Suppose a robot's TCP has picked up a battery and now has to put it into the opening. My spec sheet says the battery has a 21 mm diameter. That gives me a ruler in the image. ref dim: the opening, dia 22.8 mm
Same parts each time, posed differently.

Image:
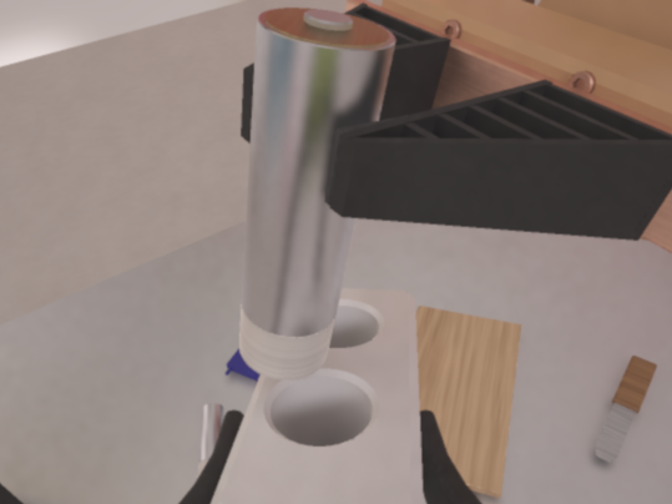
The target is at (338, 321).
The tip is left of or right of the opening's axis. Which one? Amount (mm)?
left, 14 mm

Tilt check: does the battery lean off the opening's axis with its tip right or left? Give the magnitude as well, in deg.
left, 9°

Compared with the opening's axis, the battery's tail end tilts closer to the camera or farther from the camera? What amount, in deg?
closer, 12°
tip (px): (283, 346)
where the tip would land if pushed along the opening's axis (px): (285, 370)

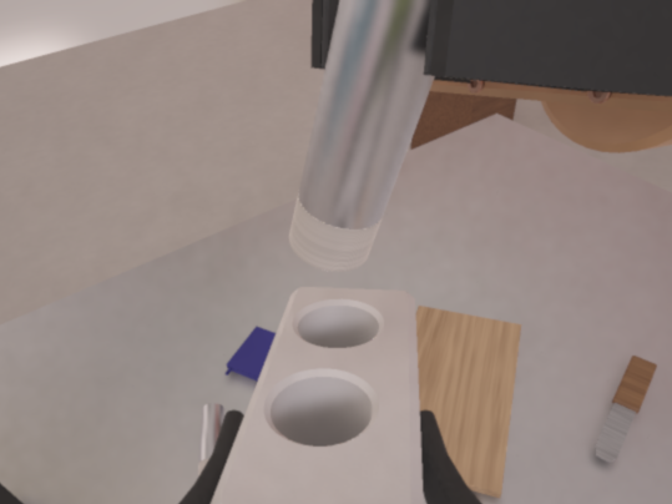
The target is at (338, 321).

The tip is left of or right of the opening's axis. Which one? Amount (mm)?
left, 2 mm

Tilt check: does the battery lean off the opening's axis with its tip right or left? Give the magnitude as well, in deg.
left, 14°

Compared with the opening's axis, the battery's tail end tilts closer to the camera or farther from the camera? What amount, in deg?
closer, 17°
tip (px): (328, 244)
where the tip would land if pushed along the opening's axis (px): (330, 321)

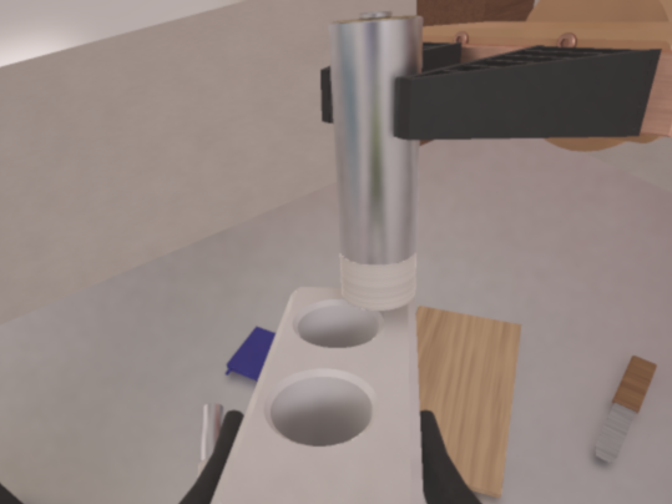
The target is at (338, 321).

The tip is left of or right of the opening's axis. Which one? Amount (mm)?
right, 11 mm

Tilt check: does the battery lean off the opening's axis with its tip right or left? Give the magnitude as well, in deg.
right, 2°

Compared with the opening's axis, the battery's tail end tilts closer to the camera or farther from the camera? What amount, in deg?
0°
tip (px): (378, 293)
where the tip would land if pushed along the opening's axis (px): (377, 305)

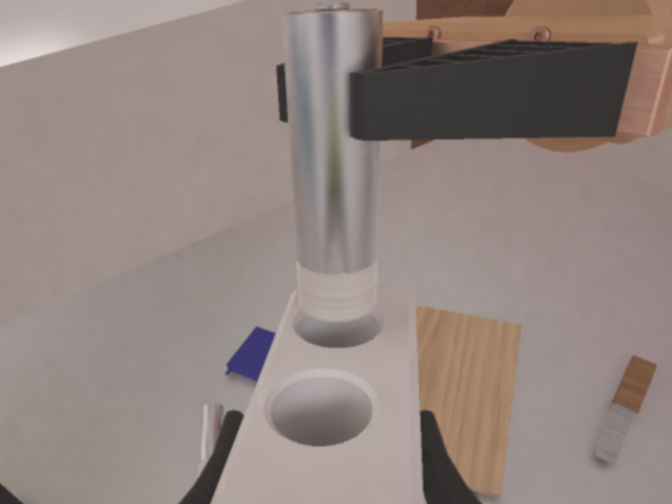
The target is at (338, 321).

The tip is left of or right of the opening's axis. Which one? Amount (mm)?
0 mm

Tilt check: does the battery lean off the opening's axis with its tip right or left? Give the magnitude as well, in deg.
0°

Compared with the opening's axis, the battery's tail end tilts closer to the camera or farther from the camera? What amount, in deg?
0°
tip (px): (337, 302)
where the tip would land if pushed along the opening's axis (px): (338, 321)

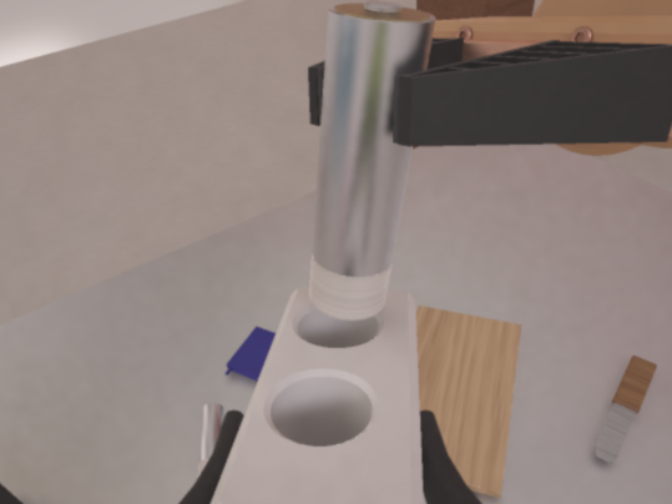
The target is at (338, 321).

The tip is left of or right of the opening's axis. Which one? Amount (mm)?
right, 3 mm

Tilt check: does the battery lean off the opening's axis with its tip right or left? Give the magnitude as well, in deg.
left, 6°

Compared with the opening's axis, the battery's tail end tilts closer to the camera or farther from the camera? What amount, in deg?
closer, 7°
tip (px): (347, 297)
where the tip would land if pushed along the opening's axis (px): (347, 317)

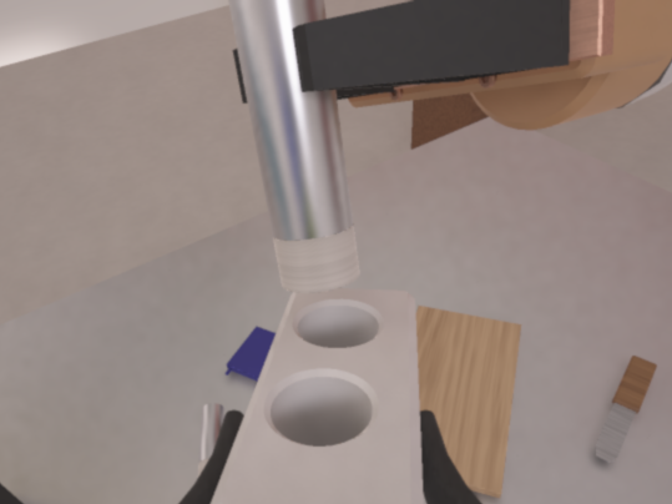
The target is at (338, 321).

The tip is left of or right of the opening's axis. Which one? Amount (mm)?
left, 4 mm

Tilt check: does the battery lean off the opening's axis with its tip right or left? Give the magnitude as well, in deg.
right, 7°

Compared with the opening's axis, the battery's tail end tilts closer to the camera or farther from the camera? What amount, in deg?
farther, 9°
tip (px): (320, 279)
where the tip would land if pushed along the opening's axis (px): (322, 321)
